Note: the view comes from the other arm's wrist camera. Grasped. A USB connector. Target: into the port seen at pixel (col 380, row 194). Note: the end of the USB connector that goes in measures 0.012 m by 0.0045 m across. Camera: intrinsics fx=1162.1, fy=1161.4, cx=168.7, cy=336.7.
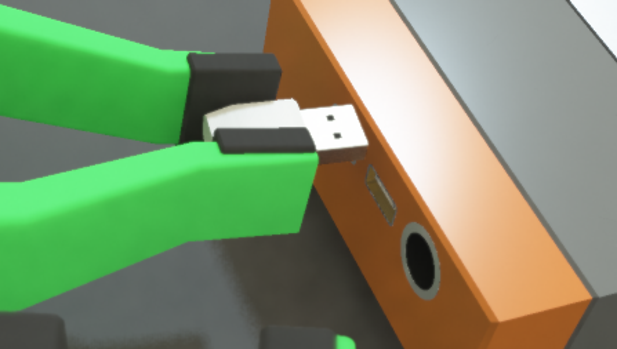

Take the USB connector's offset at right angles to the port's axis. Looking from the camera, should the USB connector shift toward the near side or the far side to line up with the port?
Far side
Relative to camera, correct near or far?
Far
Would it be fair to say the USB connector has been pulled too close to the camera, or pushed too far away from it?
pulled
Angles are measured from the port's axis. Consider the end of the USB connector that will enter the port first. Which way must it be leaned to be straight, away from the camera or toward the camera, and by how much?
Away from the camera, 6°
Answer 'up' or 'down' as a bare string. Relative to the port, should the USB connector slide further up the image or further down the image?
down
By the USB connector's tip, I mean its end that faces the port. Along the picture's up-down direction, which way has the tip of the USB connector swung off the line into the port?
Downward
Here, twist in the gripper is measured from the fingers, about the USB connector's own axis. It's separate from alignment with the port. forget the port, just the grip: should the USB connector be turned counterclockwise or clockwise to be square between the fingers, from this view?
counterclockwise
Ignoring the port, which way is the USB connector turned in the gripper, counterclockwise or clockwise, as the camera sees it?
It's turned clockwise in the gripper.
